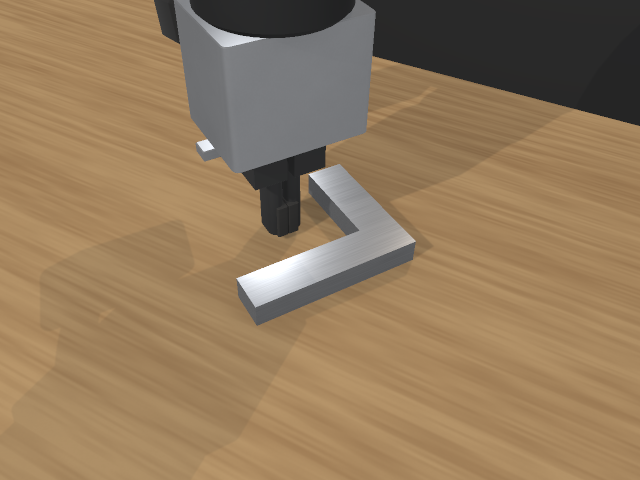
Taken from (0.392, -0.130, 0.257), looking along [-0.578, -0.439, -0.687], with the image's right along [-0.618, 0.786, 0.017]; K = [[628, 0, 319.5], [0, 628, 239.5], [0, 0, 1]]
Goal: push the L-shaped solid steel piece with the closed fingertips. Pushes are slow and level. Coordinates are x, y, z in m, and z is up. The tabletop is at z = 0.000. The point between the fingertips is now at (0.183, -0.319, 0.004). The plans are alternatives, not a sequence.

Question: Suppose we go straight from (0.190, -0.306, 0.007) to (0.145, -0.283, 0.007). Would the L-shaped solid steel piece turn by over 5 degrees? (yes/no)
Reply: yes

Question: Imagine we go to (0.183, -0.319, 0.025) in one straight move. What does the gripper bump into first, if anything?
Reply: Nothing

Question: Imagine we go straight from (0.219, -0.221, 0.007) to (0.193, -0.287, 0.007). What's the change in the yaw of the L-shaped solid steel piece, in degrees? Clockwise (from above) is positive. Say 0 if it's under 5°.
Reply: 20

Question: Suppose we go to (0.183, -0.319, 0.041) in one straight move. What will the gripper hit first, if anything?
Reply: Nothing

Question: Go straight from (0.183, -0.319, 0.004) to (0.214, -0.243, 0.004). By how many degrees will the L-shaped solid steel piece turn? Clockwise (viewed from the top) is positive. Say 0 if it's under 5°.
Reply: -36

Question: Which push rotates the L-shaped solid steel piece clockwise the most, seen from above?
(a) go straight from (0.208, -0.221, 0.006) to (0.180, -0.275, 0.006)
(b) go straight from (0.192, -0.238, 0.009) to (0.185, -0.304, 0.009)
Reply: (b)
